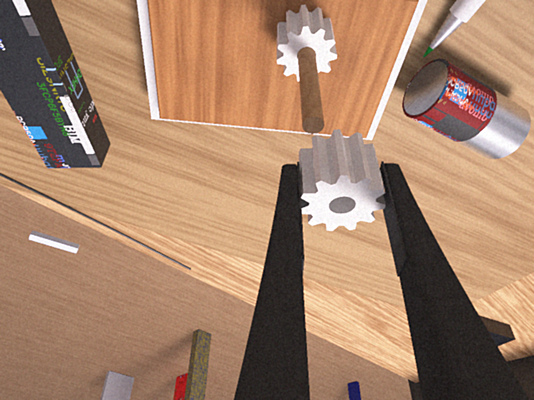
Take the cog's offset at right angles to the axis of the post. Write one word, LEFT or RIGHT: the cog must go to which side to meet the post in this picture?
LEFT

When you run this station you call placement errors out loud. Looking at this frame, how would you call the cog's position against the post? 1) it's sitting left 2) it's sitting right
2

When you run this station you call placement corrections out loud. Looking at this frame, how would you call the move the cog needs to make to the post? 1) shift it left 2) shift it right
1

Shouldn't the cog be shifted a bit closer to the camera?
Yes
